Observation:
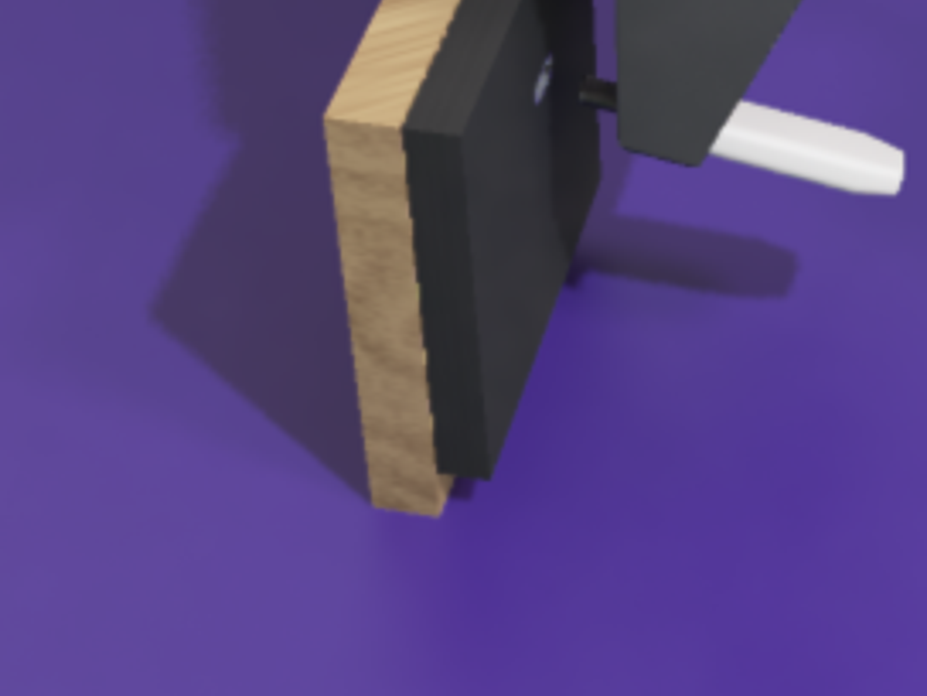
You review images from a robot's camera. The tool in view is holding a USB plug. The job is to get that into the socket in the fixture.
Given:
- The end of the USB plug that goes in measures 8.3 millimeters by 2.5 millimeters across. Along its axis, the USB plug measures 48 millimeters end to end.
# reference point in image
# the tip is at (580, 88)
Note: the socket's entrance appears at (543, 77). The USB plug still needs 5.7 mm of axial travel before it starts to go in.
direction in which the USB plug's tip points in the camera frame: [-0.96, -0.26, -0.05]
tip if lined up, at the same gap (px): (581, 82)
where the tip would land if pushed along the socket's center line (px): (542, 83)

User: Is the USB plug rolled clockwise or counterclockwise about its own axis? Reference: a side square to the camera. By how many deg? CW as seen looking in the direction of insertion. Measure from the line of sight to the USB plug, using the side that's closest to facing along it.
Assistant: Hard to tell from this view: probably between 12 degrees counterclockwise and 40 degrees counterclockwise. I'd look again from closer, or from another side.

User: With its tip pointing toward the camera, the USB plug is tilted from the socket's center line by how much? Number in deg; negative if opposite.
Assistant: 10

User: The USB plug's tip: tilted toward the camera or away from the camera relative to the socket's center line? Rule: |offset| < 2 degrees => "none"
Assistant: toward

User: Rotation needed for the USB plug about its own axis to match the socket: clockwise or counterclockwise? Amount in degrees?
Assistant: Hard to tell from this view: somewhere between 16 degrees counterclockwise and 45 degrees counterclockwise. I'd look again from closer, or from another side.

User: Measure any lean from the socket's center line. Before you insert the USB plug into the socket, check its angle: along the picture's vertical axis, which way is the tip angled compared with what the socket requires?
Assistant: Up

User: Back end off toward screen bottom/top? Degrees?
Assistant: Toward screen bottom, 7°

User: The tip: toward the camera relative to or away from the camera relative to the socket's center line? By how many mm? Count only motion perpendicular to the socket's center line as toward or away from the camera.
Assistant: toward, 0.4 mm
